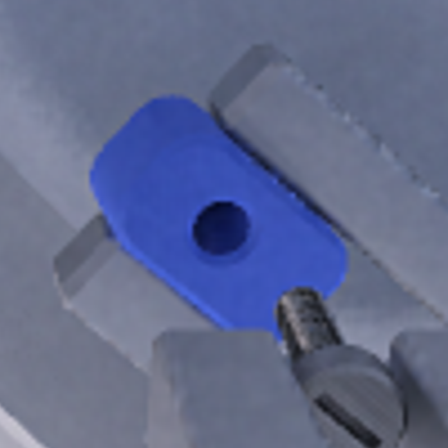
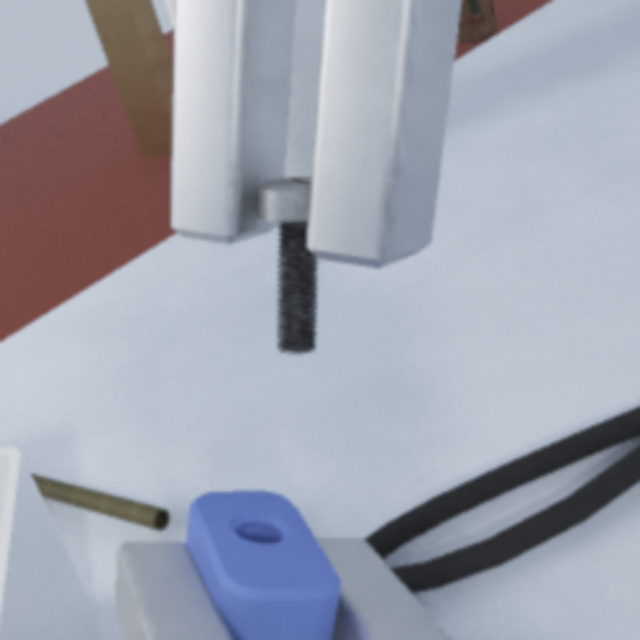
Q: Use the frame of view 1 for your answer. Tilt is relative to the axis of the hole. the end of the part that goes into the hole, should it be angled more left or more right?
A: left
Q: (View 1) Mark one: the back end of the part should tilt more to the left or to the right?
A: right
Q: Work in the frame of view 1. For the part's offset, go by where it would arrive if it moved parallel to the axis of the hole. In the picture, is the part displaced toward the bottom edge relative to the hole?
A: No
